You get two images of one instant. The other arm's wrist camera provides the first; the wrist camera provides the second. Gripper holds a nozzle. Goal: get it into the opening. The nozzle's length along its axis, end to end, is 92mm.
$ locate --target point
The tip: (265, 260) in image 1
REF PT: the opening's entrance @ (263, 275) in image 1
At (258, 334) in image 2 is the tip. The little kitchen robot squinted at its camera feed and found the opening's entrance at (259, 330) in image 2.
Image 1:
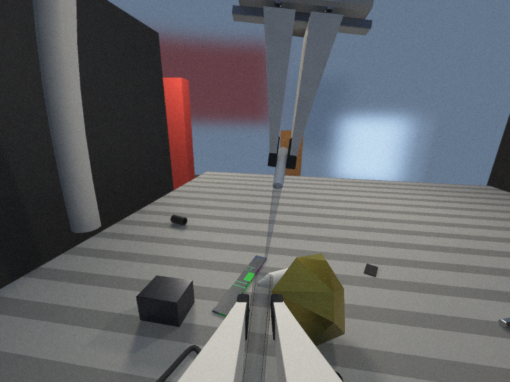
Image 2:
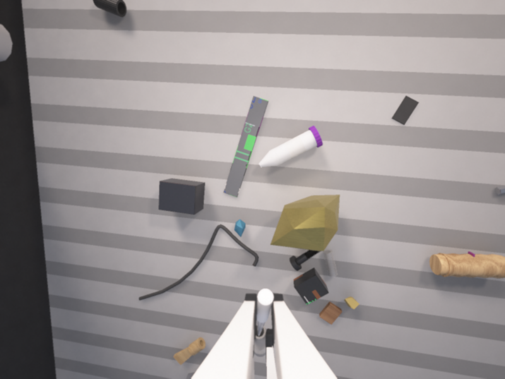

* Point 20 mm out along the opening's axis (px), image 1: (267, 242)
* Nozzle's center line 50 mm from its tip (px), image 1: (276, 191)
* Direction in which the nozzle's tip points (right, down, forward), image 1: [-0.17, 0.81, -0.56]
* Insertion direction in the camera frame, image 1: [-0.12, 0.82, -0.56]
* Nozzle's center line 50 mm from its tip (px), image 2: (261, 318)
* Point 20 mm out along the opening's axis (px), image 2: (258, 324)
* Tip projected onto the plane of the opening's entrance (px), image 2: (258, 336)
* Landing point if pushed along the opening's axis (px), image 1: (264, 273)
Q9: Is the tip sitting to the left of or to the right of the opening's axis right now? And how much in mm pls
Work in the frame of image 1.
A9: 0 mm
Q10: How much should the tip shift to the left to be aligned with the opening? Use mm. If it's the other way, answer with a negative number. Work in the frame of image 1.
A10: 0
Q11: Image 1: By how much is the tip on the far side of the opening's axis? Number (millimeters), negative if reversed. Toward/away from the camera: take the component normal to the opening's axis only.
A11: -4
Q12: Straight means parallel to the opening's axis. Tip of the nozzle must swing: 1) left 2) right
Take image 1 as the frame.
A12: 2
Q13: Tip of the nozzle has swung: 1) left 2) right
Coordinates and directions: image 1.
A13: 1
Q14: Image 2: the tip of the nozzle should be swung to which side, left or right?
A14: right
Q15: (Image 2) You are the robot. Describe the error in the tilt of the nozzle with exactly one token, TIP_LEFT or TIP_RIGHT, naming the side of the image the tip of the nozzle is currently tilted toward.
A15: TIP_LEFT
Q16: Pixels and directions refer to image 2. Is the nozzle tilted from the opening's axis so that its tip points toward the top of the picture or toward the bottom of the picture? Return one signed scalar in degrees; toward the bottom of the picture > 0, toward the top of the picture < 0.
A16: -0.1
